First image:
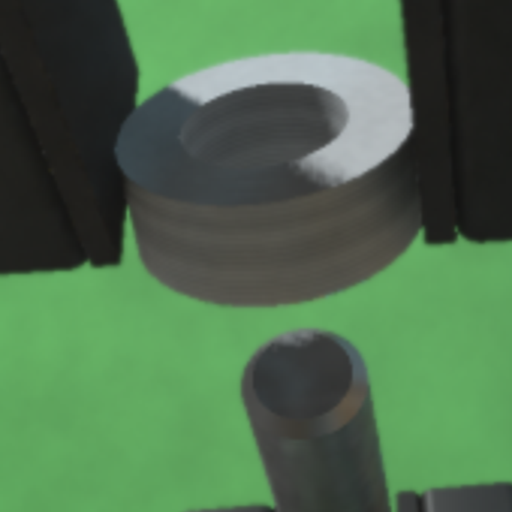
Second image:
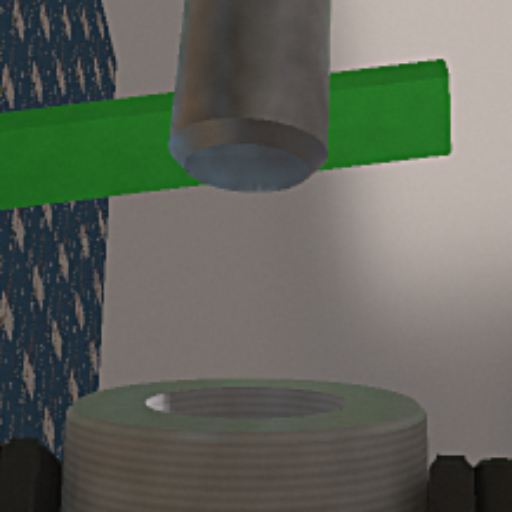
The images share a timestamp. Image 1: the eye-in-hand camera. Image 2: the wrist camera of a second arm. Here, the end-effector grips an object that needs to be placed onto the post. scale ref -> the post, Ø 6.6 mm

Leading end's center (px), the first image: (280, 224)
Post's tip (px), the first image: (302, 375)
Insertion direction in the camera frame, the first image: [0.15, 0.58, 0.80]
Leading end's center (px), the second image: (246, 401)
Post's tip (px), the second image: (246, 169)
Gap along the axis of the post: 7.8 mm
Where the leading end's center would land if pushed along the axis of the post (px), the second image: (258, 203)
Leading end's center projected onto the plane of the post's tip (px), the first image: (300, 313)
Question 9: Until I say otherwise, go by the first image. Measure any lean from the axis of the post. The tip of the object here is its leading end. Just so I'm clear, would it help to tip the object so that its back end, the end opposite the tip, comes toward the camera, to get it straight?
Yes
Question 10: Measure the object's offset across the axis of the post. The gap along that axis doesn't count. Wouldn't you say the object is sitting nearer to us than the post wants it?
No
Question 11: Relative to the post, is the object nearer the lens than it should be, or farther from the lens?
Farther
